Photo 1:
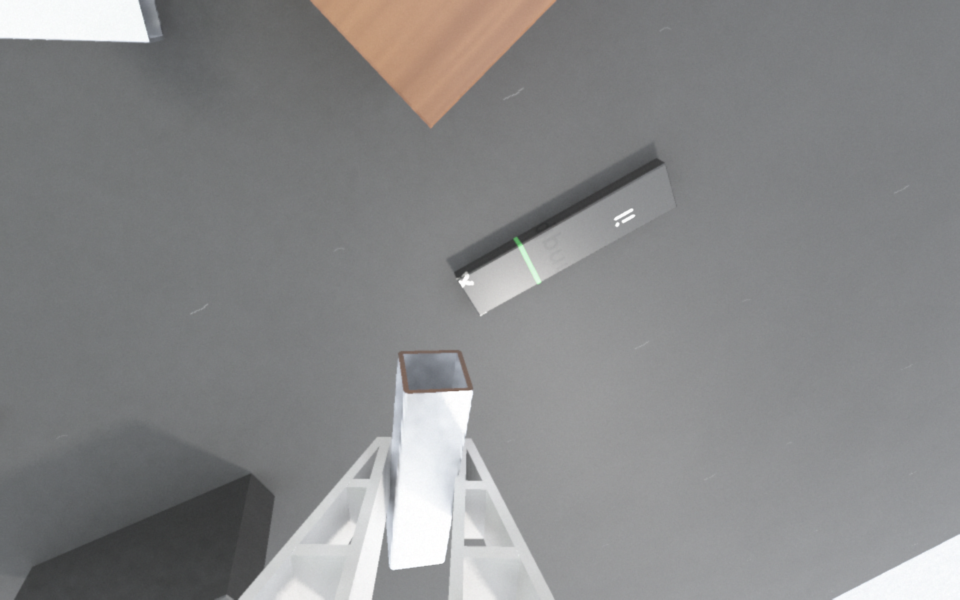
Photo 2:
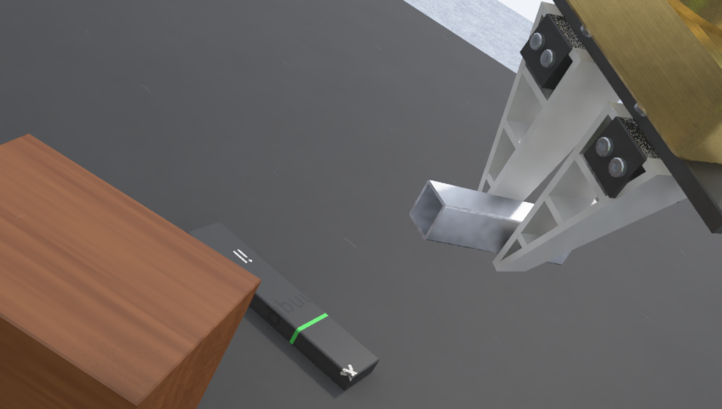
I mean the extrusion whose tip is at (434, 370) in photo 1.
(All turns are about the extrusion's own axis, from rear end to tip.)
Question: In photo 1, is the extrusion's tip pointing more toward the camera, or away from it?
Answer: Toward

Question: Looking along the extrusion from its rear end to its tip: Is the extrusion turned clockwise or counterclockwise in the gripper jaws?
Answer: Clockwise

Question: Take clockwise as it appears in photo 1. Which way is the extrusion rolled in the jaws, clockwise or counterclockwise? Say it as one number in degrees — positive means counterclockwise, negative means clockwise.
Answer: 13

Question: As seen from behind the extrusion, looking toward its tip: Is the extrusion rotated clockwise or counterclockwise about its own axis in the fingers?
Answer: Clockwise

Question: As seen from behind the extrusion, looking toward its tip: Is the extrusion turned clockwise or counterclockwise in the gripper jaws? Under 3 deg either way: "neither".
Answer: Clockwise
